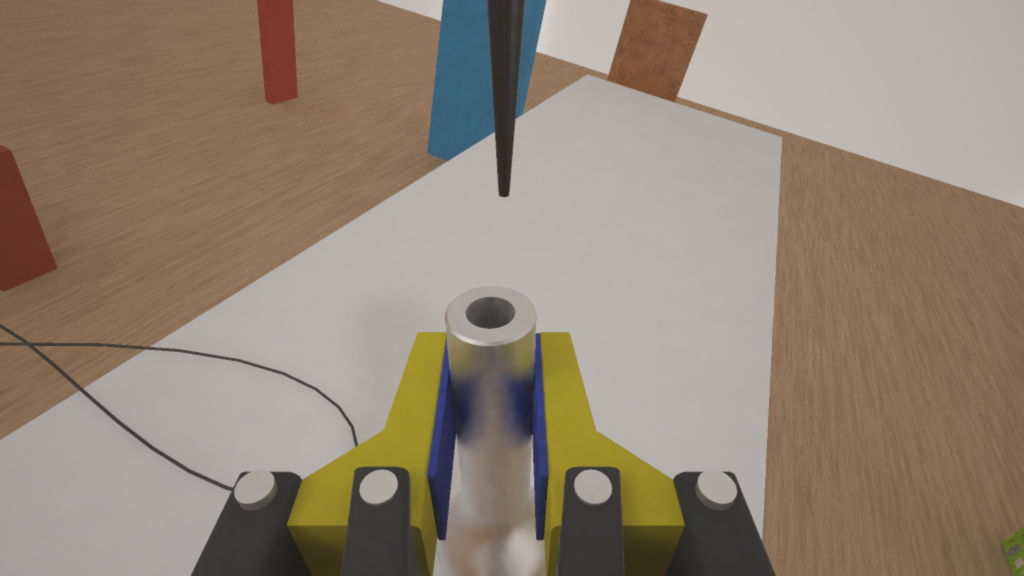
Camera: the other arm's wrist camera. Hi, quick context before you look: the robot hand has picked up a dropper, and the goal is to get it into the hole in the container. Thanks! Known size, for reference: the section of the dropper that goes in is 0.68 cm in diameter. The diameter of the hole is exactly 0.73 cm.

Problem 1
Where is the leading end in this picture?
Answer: (503, 194)
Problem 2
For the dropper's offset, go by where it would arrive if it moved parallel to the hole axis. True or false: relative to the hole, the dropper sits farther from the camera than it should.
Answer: False
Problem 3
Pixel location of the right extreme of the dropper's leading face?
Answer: (509, 194)
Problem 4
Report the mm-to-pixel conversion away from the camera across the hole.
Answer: 4.4
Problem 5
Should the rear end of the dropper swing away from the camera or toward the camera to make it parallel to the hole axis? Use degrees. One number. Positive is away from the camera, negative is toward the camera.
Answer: -2
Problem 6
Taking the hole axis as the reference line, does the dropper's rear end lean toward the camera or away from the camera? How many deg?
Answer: away, 2°
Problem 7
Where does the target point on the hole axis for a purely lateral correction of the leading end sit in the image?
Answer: (486, 191)
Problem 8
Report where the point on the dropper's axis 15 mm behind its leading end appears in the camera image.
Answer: (505, 67)
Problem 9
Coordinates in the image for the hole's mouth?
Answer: (490, 312)
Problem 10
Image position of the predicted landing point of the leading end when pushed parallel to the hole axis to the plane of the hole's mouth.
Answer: (505, 315)
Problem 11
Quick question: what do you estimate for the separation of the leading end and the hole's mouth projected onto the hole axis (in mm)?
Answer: 19.7 mm
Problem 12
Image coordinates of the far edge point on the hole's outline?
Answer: (490, 296)
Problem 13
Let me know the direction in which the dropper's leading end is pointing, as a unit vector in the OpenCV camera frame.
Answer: [-0.02, 0.82, 0.57]
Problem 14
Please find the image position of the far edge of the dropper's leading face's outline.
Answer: (503, 192)
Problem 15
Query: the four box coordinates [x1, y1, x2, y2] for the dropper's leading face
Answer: [498, 192, 509, 197]
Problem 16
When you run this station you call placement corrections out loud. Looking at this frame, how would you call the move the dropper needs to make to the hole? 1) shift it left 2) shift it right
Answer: 1
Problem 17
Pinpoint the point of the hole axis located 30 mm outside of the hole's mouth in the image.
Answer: (484, 109)
